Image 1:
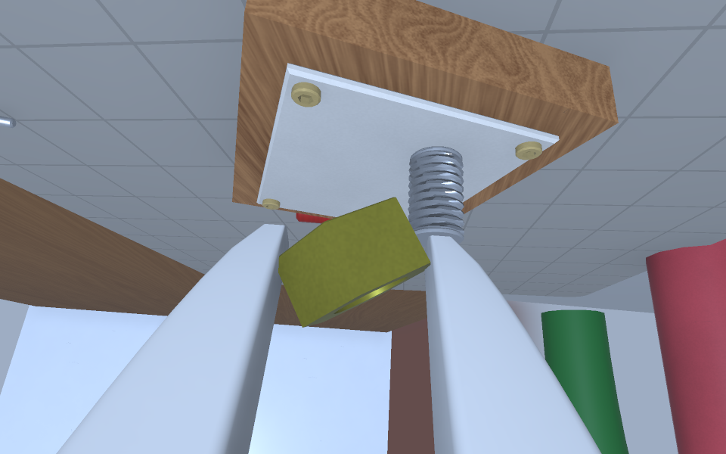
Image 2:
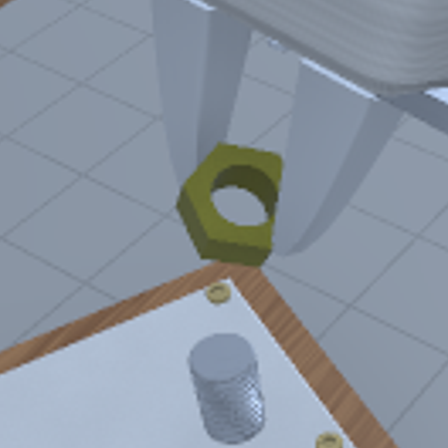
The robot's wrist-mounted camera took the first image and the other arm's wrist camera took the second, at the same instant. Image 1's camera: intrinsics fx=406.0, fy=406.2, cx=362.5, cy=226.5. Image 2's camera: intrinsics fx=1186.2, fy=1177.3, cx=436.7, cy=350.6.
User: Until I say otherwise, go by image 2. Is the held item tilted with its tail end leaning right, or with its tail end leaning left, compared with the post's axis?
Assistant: right
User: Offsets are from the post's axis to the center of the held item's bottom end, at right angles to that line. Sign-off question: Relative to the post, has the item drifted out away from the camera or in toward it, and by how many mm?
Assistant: Out away from the camera, 37.0 mm
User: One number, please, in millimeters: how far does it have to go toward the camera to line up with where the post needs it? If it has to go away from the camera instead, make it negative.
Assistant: +37.0 mm
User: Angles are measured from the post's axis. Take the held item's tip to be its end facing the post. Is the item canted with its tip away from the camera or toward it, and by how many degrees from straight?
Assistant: Tip away from the camera, 27°
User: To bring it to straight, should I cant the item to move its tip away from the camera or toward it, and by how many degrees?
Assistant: Tip toward the camera, 27°
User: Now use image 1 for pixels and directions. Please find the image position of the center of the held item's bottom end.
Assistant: (341, 234)
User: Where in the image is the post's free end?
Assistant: (435, 240)
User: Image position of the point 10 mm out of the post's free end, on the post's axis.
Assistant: (435, 275)
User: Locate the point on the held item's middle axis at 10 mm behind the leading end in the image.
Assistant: (363, 278)
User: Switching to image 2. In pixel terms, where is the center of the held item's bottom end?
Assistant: (234, 216)
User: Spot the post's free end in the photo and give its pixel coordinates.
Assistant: (221, 355)
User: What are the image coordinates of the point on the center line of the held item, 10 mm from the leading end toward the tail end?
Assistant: (242, 201)
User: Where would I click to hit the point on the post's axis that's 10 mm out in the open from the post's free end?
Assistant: (215, 327)
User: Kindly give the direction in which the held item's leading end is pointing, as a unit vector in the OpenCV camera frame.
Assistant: [-0.33, 0.29, 0.90]
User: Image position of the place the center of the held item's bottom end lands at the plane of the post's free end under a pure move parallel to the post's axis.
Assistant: (239, 243)
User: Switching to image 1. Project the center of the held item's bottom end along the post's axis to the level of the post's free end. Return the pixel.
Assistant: (345, 191)
